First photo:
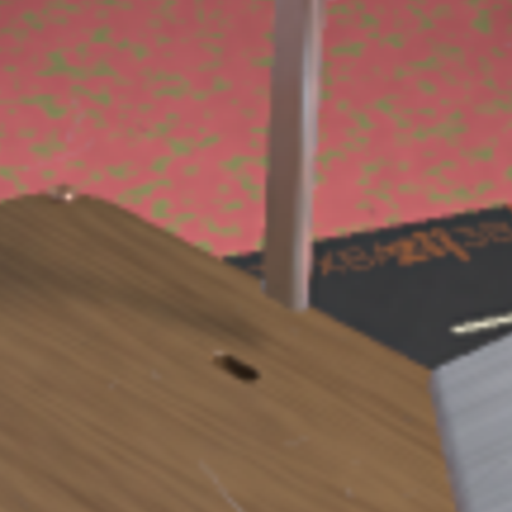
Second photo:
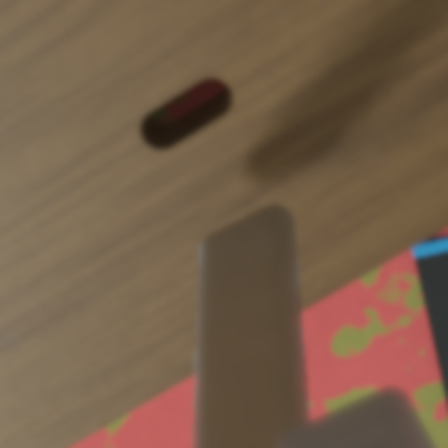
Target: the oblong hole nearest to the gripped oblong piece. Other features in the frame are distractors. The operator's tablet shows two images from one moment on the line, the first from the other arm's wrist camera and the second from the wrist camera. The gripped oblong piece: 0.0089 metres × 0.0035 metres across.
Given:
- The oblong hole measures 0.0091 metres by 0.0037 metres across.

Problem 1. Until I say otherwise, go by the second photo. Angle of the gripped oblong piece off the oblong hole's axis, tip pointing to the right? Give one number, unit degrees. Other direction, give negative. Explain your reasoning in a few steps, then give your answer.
Tip at (246, 236)
30 mm back along its center line: (250, 387)
If it were straight, that would be at (245, 390)
The difference has a component of 4.6 px to the right
At about 13.48 px/mm, that's 4.6 / 13.48 = 0.3 mm
Its rear end leans asin(0.3 / 30) = 1° that way, so its tip points to the left
Final answer: -1
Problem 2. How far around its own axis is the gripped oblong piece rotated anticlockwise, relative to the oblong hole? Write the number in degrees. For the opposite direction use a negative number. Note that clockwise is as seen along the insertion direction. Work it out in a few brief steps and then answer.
Across its tip, its midline runs from (202, 258) to (291, 215)
Matched to the oblong hole, that would run from (204, 262) to (289, 210)
So it's rolled about 6° clockwise
Final answer: -6
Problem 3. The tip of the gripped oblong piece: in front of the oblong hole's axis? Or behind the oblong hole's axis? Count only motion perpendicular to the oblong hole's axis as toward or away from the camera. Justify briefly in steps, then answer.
The second photo: tip at (246, 236), oblong hole at (186, 114)
The first photo: tip at (284, 298), oblong hole at (235, 367)
Let g be the gap along the axis, d the offset away from the second photo's camera, and s the offset to the right in the second photo
s ≈ 5.8 mm
In the second photo it looks 10.0 mm out along the axis: 0.33 g + 0.94 d - 0.05 s = 10.0
In the first photo it looks 10.8 mm out along the axis: 0.85 g + 0.09 d + 0.52 s = 10.8
Solving: g = 8.3 mm, d = 8.0 mm
Final answer: Behind
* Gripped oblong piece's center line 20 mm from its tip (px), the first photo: (290, 178)
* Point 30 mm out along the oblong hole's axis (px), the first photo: (243, 188)
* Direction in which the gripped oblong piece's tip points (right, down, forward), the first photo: [-0.03, 0.84, 0.54]
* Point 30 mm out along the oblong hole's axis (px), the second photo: (174, 243)
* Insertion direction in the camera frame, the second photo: [-0.01, -0.45, 0.89]
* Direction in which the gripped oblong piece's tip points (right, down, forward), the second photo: [-0.02, -0.45, 0.90]
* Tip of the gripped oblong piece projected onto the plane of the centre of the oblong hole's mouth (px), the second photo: (247, 201)
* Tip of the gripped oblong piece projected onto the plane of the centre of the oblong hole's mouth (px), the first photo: (281, 345)
